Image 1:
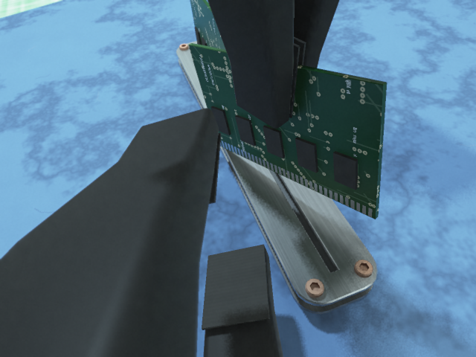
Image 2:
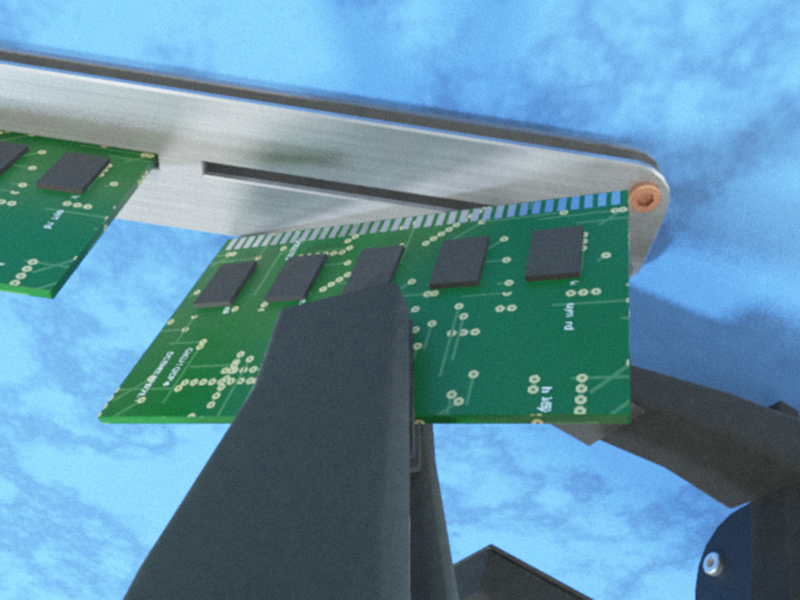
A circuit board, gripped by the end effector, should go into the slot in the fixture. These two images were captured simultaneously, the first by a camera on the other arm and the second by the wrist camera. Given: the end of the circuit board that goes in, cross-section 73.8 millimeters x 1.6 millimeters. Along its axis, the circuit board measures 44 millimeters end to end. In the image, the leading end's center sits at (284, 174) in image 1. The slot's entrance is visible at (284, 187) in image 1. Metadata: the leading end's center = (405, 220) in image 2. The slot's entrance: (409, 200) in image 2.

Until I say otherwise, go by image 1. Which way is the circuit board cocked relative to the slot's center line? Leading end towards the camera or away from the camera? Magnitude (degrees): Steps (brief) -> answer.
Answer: Leading end at (284, 174)
20 mm back along its center line: (276, 129)
If it were straight, that would be at (284, 133)
The difference has a component of 4.7 px away from the camera
At about 2.0 px/mm, that's 4.7 / 2.0 = 2.4 mm
Its rear end leans asin(2.4 / 20) = 7° that way, so its leading end points towards the camera
=> Towards, 7°
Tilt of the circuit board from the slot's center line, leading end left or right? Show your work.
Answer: Leading end at (284, 174)
20 mm back along its center line: (276, 129)
If it were straight, that would be at (284, 133)
The difference has a component of 8.4 px left
At about 3.06 px/mm, that's 8.4 / 3.06 = 2.7 mm
Its rear end leans asin(2.7 / 20) = 8° that way, so its leading end points right
=> Right
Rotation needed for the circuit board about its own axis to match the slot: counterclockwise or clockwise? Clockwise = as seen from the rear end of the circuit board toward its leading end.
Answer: Clockwise
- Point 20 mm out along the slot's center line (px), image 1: (284, 149)
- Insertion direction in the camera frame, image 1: [0.08, 0.67, 0.74]
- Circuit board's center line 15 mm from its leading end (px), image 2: (383, 274)
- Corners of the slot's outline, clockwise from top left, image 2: (205, 162), (611, 224), (606, 237), (206, 176)
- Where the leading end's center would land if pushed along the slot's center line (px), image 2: (408, 200)
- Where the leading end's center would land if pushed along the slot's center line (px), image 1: (283, 186)
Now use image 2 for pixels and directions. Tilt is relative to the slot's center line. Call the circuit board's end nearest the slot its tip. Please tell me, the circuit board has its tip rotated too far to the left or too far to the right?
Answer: Too far to the right.
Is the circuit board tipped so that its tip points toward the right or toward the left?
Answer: Its tip points toward the right.
